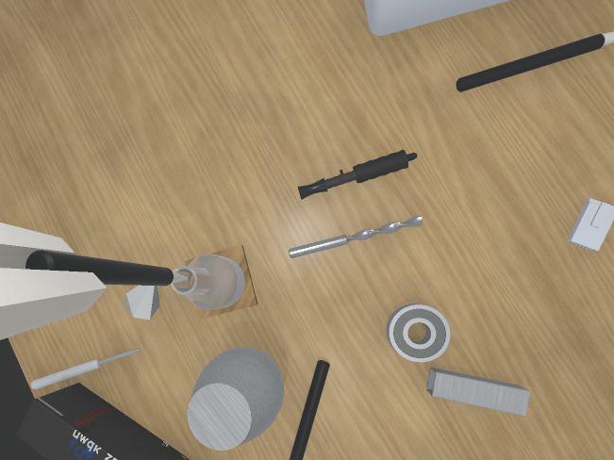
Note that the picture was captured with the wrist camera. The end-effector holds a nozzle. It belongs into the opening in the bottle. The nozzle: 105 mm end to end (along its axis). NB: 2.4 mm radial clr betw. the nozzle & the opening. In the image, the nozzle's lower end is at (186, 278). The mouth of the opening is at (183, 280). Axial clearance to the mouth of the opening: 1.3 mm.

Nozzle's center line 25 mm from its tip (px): (166, 276)
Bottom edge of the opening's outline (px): (182, 291)
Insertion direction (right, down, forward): [0.20, 0.03, 0.98]
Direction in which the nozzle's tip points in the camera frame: [0.20, 0.04, 0.98]
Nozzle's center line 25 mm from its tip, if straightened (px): (166, 277)
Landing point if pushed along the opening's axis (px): (187, 278)

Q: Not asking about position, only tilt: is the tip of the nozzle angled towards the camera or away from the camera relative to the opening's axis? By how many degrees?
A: 0.1 degrees away

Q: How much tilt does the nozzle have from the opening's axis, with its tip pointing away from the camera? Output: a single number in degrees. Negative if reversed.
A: 0.1

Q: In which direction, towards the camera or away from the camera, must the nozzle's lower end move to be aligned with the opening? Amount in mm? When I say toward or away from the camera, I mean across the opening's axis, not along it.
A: 2.0 mm away

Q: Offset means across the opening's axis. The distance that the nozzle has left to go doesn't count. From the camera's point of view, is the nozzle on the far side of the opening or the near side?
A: The near side
